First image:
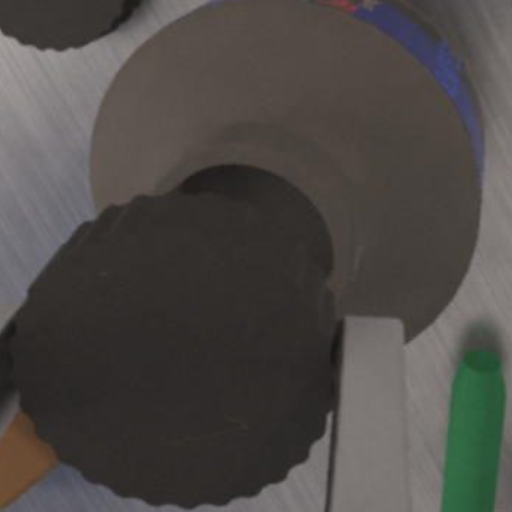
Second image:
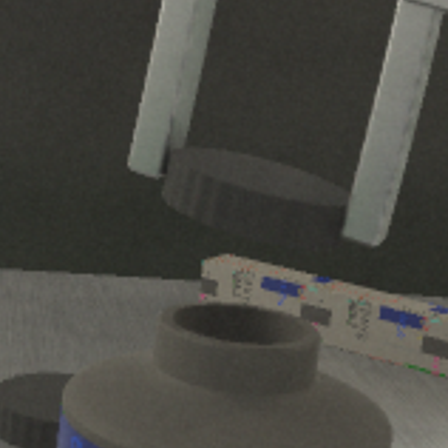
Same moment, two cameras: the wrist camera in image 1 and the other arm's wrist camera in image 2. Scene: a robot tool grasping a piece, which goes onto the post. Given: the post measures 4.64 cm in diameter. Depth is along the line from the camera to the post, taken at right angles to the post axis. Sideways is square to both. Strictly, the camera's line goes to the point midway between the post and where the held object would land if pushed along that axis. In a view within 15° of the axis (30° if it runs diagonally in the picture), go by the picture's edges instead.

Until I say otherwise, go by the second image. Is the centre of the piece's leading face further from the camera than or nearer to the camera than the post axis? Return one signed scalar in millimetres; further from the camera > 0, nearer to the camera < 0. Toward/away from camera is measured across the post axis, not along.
1
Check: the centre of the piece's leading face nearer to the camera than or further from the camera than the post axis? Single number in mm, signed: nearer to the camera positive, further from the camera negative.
-1
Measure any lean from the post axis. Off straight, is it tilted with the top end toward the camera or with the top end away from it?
Top toward
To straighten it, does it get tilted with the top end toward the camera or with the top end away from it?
Top away
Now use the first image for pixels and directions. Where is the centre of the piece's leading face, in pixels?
(189, 329)
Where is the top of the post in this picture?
(243, 249)
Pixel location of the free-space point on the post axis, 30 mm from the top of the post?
(188, 336)
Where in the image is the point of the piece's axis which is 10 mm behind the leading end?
(174, 367)
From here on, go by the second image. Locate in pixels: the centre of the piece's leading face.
(253, 217)
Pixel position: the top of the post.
(239, 323)
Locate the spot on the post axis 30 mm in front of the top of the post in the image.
(251, 216)
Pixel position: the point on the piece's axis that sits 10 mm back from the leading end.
(261, 181)
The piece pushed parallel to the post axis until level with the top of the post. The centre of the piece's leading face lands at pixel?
(241, 322)
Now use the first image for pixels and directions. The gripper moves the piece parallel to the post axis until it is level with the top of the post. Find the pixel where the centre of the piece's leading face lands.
(243, 244)
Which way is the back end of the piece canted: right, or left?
It's canted right.
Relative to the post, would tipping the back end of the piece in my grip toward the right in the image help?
No
